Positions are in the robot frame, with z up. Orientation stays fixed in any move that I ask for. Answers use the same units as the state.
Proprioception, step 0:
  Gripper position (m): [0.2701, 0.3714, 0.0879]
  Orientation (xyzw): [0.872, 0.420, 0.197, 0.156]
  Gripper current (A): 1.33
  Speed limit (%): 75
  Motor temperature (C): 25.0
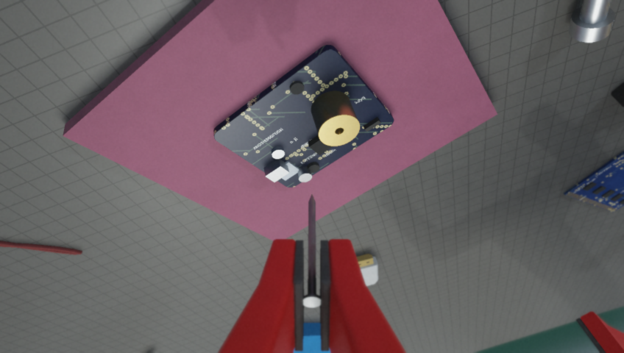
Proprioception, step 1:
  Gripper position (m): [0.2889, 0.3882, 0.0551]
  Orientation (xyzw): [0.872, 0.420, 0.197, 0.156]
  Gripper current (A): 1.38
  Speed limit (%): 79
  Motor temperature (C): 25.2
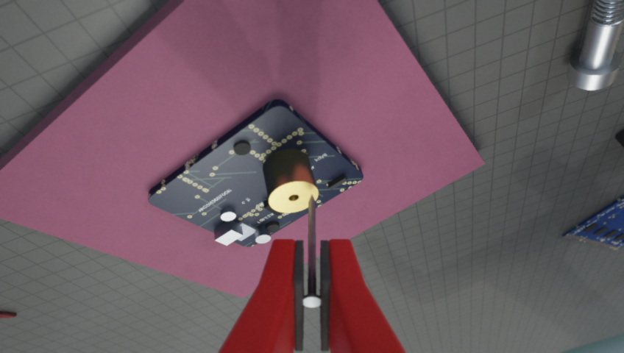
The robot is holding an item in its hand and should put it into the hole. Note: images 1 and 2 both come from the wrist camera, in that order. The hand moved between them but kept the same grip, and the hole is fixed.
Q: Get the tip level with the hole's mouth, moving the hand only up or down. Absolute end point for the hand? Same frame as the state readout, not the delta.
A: [0.2889, 0.3882, 0.0539]

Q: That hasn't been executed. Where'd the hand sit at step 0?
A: [0.2701, 0.3714, 0.0879]

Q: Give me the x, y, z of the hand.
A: [0.2889, 0.3882, 0.0551]
